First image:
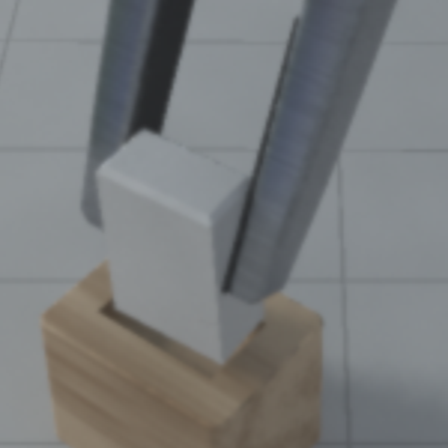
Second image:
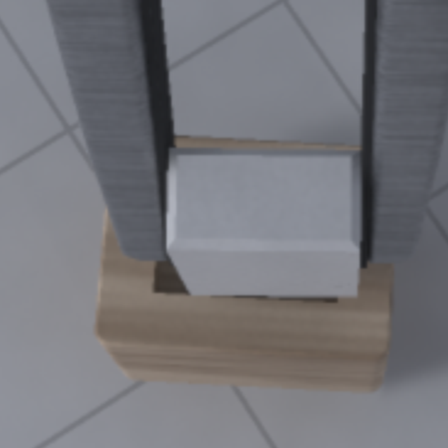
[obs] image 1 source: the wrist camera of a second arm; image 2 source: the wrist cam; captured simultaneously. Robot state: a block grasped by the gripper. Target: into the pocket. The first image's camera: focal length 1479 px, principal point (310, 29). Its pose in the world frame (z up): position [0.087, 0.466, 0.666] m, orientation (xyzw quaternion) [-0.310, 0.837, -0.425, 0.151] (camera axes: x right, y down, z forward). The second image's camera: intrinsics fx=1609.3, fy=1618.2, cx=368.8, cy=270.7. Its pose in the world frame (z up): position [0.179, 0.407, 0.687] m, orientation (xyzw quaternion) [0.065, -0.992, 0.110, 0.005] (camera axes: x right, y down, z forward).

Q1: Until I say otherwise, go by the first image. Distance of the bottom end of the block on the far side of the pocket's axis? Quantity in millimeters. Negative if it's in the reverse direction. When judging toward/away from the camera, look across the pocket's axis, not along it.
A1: -3.6
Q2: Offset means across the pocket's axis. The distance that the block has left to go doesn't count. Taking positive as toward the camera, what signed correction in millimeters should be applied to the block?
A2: -3.6 mm
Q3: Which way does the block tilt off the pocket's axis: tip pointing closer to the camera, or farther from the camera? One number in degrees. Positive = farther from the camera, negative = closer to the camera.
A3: 1.6
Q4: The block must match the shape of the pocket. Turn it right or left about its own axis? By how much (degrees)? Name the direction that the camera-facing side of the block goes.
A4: 2.6° left
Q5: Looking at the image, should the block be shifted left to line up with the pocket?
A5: Yes
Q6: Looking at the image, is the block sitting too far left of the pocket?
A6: No
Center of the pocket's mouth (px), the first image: (181, 317)
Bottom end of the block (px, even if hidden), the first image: (190, 316)
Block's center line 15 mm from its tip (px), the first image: (182, 242)
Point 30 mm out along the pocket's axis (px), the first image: (172, 160)
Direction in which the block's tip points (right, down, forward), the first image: [0.02, 0.79, 0.62]
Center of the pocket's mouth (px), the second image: (248, 244)
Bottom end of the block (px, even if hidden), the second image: (275, 253)
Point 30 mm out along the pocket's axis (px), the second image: (233, 171)
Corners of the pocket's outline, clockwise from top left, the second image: (161, 186), (343, 196), (337, 302), (152, 292)
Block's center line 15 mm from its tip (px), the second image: (269, 225)
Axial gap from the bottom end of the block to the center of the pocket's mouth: 3.9 mm
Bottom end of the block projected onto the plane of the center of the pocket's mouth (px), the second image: (276, 261)
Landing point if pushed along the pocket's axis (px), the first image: (191, 335)
